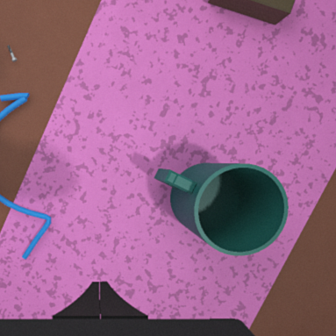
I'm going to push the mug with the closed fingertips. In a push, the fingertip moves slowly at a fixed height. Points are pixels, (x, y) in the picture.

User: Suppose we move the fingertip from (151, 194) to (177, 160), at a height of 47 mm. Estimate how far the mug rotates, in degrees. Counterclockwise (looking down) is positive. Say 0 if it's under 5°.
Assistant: -30
